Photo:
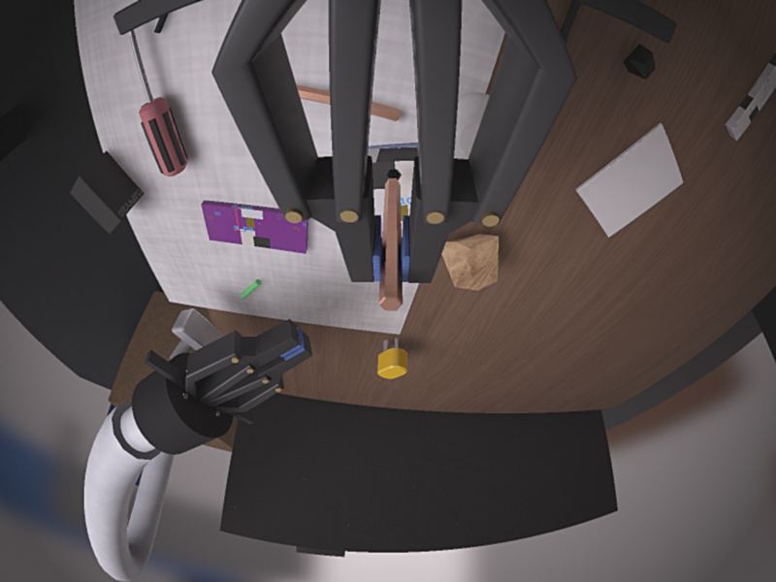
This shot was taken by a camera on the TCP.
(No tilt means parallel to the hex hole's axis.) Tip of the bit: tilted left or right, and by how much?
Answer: Left by 4°

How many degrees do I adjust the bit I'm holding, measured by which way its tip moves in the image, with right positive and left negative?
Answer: 4°

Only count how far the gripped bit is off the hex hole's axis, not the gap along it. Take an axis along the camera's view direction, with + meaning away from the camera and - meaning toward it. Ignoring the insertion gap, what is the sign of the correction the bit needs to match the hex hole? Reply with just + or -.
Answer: +

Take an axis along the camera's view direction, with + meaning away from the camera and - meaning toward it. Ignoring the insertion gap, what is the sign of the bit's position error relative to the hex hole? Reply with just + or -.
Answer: -

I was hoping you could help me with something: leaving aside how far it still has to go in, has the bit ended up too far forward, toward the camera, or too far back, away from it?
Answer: forward

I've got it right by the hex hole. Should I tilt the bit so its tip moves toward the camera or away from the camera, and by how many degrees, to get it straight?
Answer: Tip toward the camera, 5°
